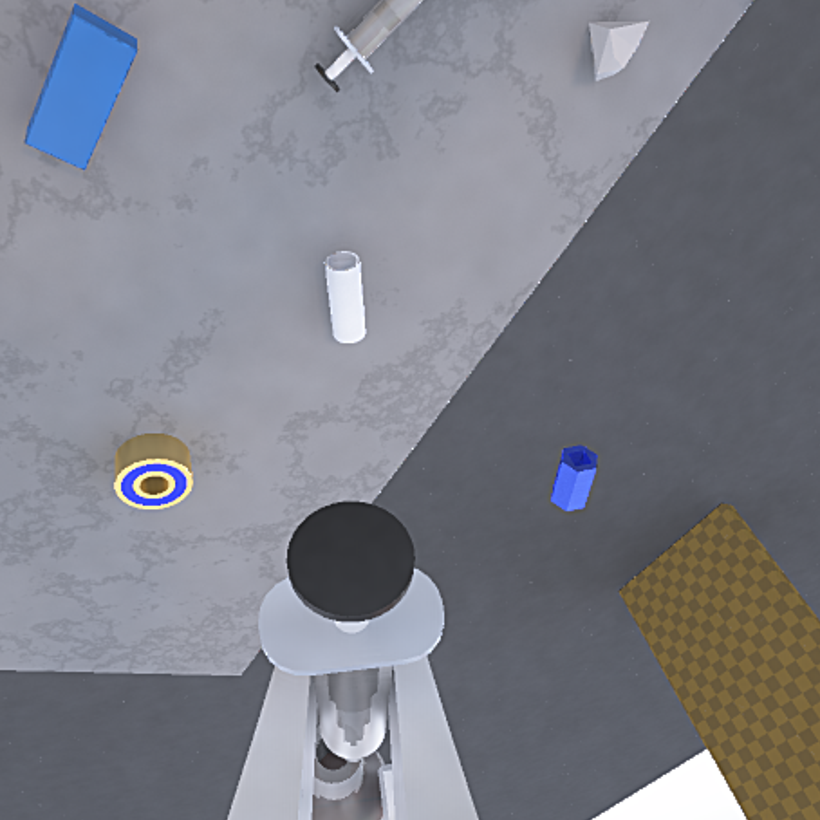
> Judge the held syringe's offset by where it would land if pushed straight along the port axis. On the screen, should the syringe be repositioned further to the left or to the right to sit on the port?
It should be repositioned further to the left.
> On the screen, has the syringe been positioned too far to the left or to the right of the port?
It has been positioned too far to the right.
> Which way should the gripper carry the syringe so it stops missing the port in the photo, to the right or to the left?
It should carry it to the left.
